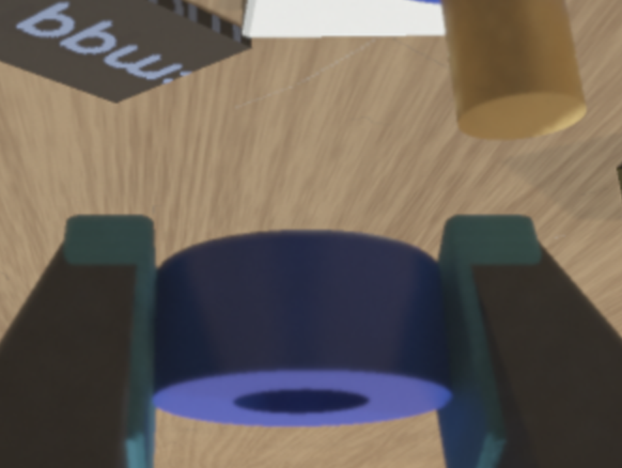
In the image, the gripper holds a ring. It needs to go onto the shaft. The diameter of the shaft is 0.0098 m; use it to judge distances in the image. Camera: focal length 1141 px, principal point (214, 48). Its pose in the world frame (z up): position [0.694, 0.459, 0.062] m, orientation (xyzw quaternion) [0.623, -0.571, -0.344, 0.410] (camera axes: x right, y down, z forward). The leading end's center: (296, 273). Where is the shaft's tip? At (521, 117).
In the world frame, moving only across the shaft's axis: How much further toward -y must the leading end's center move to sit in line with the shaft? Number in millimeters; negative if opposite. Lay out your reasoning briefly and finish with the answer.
Move to the right ≈ 18.8 mm, along [0.29, -0.96, 0.00]
Move away from the viewer ≈ -5.0 mm, along [-0.96, -0.29, 0.00]
y: 18.8 × -0.96 + -5.0 × -0.29 = -16.6 mm
Answer: 16.6
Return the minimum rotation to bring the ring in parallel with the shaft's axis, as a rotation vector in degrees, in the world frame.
[2, -2, 0]
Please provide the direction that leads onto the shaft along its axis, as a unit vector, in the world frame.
[0.00, 0.00, -1.00]
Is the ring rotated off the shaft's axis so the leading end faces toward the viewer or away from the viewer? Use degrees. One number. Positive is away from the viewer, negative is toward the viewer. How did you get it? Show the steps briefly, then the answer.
Leading end at (296, 273)
10 mm back along its center line: (301, 401)
If it were straight, that would be at (305, 401)
The difference has a component of 1.0 px toward the viewer
At about 2.36 px/mm, that's 1.0 / 2.36 = 0.4 mm
Its tail end leans asin(0.4 / 10) = 2° that way, so its leading end points away from the viewer
Answer: 2
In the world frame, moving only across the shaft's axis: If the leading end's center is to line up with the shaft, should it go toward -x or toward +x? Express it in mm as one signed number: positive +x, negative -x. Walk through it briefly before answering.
Move to the right ≈ 18.8 mm, along [0.29, -0.96, 0.00]
Move away from the viewer ≈ -5.0 mm, along [-0.96, -0.29, 0.00]
x: 18.8 × 0.29 + -5.0 × -0.96 = 10.3 mm
Answer: 10.3
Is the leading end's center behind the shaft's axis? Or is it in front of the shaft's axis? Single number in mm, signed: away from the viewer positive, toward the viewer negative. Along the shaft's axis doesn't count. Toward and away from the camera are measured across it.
5.0
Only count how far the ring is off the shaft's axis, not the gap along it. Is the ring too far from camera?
Yes
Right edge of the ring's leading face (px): (439, 265)
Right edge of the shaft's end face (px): (586, 111)
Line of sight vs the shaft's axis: 70°
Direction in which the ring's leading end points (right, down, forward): [0.00, -0.89, 0.46]
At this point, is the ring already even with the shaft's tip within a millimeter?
No
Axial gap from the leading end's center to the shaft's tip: 9.4 mm
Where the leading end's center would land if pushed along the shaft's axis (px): (288, 162)
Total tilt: 3°
